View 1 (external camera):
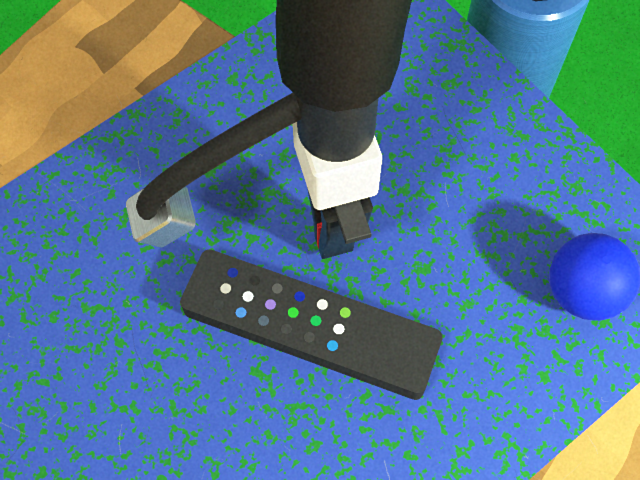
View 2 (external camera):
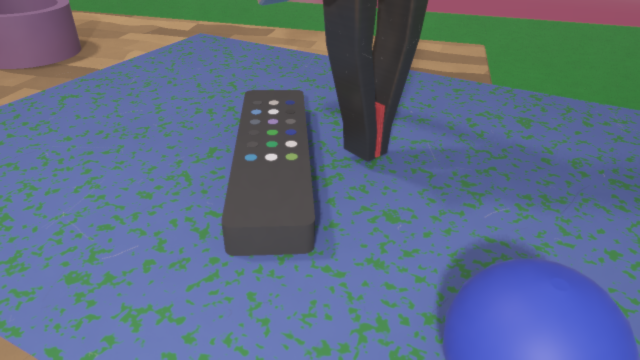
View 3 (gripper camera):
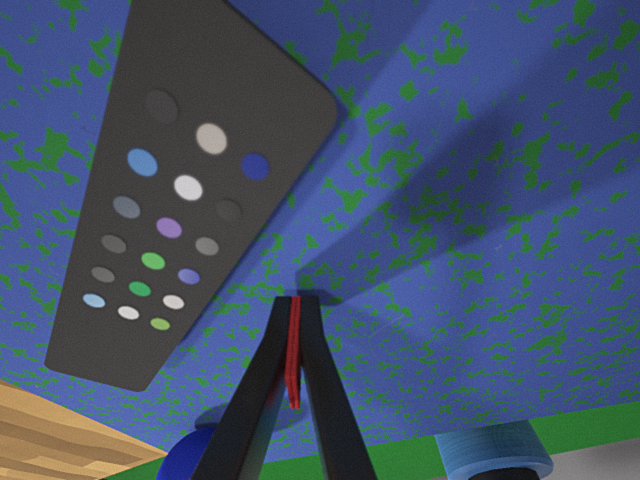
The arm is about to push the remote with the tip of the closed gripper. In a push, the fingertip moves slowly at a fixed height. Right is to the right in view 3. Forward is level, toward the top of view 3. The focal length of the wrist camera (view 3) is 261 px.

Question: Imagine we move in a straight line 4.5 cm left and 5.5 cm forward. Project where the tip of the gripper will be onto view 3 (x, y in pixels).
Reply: (155, 207)

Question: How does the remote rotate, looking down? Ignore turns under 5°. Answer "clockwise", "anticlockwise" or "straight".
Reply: anticlockwise

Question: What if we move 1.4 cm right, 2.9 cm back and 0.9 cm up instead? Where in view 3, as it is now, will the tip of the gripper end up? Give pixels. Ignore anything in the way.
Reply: (327, 364)
